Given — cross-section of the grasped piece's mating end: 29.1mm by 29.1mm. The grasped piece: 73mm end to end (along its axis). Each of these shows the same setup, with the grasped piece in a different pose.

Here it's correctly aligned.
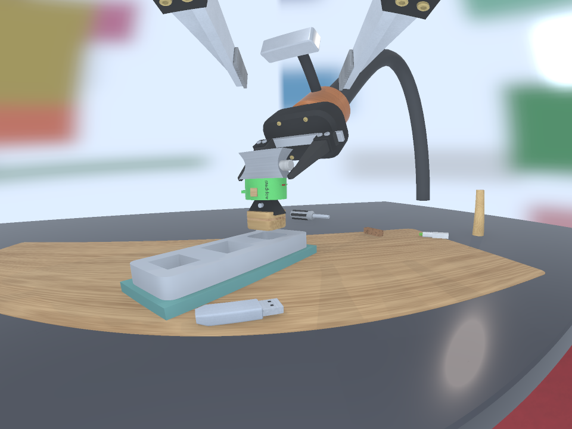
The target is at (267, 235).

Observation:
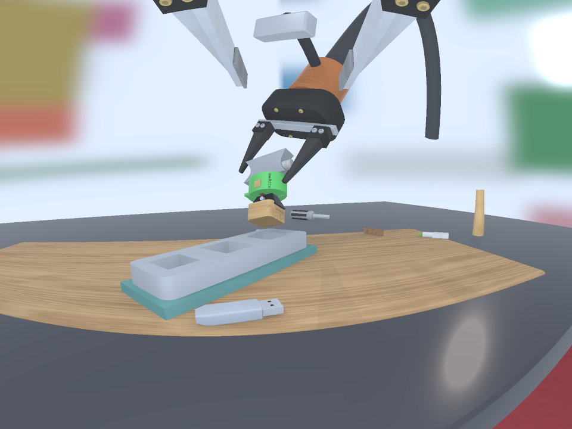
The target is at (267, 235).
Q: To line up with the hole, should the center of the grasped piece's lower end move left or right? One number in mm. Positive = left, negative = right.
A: -0.5
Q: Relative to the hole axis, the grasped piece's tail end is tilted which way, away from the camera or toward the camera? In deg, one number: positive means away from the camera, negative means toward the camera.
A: +28

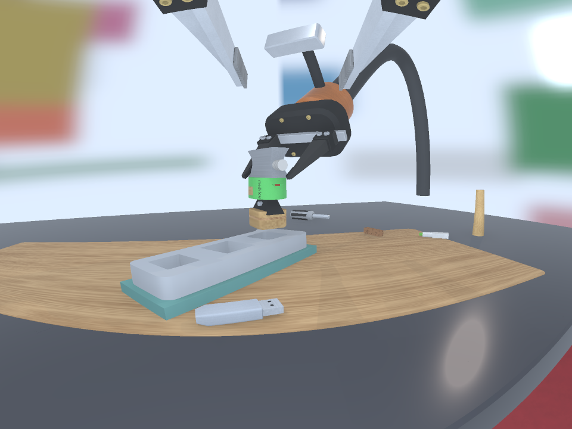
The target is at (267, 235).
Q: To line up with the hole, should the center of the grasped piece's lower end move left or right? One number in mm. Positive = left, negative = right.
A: +0.8
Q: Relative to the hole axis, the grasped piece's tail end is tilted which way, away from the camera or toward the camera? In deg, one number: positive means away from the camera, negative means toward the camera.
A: -3

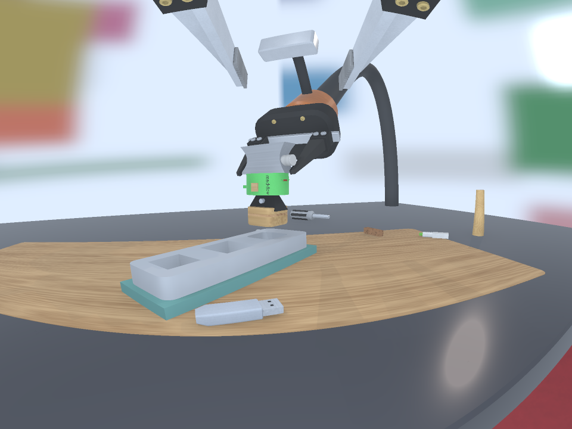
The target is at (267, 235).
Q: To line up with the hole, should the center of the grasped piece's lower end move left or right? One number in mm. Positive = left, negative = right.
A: +1.1
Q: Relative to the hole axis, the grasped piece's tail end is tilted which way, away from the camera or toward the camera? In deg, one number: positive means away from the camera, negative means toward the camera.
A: 0

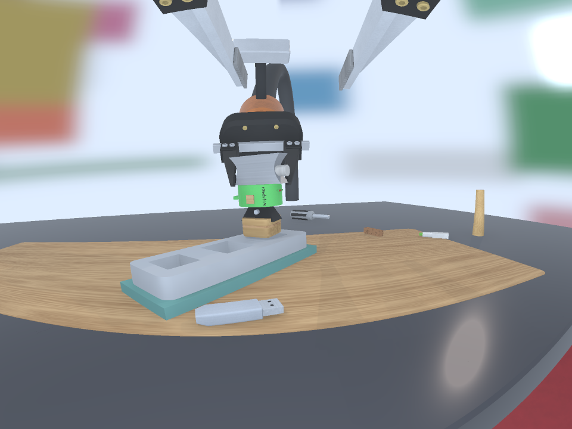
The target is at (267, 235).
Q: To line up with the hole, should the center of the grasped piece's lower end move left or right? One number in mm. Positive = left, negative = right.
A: -4.2
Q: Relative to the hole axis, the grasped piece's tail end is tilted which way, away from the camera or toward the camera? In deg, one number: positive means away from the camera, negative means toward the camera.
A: -2

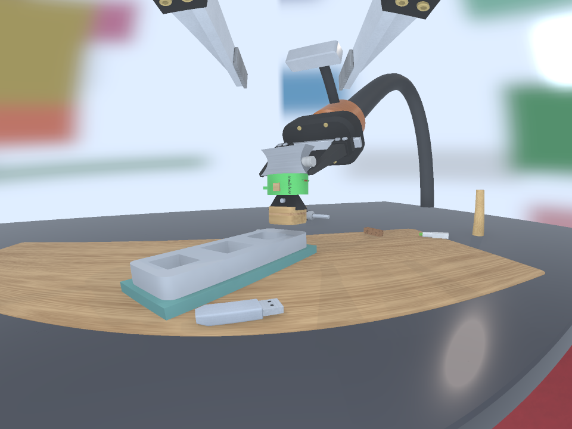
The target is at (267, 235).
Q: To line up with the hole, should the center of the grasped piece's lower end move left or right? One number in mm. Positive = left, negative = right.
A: +20.2
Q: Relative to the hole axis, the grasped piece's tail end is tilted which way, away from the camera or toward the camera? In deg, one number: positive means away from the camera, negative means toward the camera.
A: +3

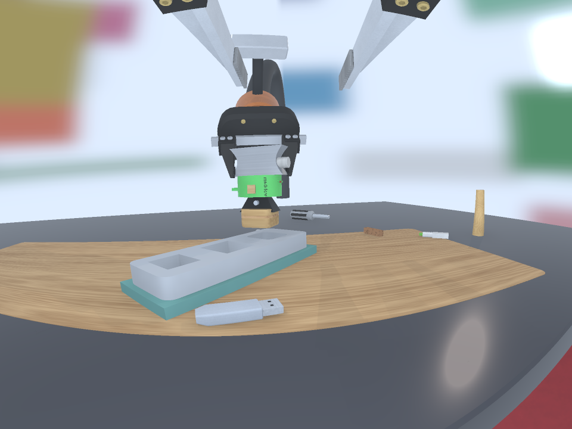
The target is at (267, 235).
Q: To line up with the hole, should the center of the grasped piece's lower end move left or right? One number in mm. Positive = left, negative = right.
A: -5.7
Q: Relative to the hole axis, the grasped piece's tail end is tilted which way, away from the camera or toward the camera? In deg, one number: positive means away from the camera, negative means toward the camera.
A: 0

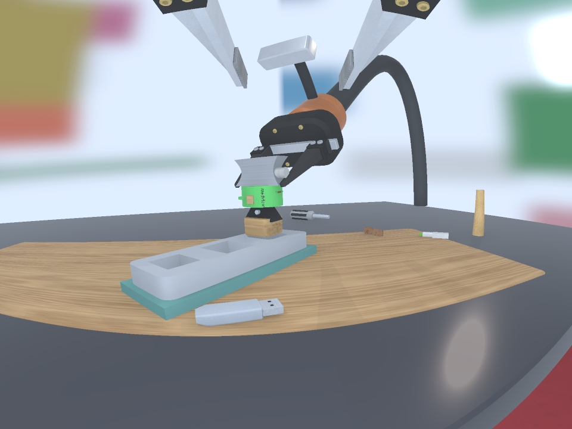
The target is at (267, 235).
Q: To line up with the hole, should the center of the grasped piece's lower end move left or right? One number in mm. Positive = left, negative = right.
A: -2.9
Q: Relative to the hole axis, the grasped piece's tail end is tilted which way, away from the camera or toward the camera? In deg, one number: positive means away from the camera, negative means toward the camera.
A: -1
